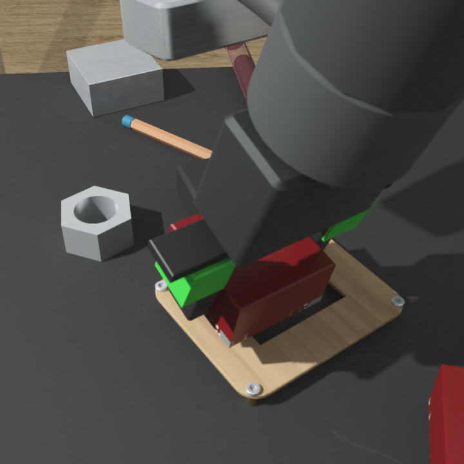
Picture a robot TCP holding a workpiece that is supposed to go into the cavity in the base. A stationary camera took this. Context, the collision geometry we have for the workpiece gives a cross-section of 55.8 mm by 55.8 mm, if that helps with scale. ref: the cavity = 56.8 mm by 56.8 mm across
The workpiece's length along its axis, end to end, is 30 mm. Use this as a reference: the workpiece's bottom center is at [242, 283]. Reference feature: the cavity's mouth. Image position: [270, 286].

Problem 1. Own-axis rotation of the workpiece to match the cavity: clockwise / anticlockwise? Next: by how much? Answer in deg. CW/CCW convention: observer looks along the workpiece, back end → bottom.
0°

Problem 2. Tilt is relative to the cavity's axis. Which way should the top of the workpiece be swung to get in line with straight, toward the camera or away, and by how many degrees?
Away from the camera, 6°

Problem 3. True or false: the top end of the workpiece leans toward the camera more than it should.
True

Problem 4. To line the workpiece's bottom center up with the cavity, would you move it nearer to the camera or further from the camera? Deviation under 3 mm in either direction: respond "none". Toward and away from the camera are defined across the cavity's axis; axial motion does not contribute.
further

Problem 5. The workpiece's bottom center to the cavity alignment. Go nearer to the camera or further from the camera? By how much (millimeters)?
17.5 mm further

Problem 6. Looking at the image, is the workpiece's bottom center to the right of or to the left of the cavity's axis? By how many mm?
14.3 mm left

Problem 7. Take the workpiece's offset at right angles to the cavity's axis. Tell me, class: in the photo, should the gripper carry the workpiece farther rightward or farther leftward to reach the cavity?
It should carry it farther rightward.

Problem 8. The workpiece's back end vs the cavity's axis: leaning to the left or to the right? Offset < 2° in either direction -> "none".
right

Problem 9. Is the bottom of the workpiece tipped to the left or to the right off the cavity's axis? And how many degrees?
9° left

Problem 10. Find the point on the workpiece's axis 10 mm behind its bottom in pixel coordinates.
[245, 270]

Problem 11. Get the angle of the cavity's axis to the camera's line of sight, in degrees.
44

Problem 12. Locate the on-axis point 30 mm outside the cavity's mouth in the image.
[273, 244]

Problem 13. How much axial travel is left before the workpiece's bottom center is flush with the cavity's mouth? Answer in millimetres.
19.4 mm

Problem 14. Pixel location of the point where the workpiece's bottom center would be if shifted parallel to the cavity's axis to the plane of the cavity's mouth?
[241, 309]

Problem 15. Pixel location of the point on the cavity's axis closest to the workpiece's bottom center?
[271, 260]

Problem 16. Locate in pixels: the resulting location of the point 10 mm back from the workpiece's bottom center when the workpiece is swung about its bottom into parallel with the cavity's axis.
[242, 268]
